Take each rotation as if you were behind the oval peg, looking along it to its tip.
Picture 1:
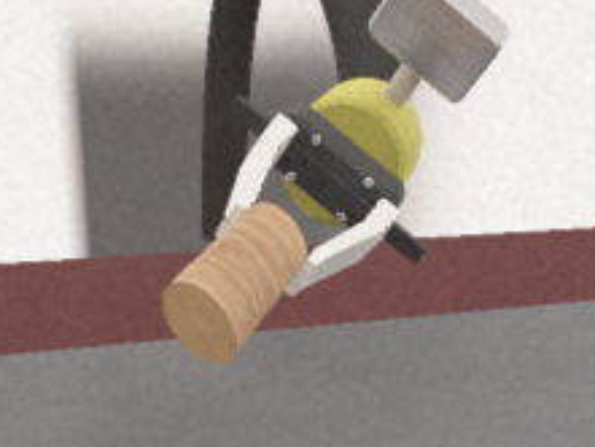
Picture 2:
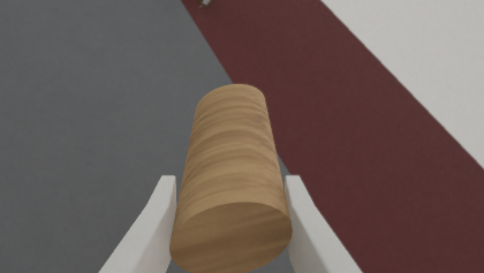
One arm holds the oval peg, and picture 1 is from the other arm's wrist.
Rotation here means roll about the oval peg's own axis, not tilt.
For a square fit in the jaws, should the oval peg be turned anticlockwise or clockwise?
clockwise
